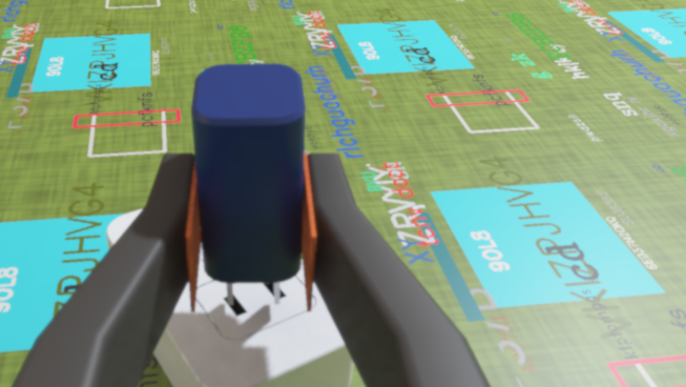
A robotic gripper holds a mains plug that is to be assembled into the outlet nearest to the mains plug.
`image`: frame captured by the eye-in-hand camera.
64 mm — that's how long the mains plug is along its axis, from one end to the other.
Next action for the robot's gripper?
Turn the mains plug 30° counterclockwise, as seen from its back end. Shift the mains plug 0.3 cm to the far side. Then slide it straight in.

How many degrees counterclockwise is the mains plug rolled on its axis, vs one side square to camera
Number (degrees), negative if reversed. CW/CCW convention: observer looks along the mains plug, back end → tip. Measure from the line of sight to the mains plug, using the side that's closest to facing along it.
-1
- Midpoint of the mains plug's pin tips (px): (253, 297)
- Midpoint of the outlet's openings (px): (254, 297)
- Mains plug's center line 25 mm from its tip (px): (251, 226)
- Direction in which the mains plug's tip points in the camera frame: [0.02, 0.82, 0.57]
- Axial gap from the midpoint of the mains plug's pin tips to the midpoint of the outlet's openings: 0.3 cm
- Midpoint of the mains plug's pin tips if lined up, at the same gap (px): (254, 289)
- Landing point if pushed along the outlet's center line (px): (253, 305)
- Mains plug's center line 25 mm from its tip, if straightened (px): (254, 226)
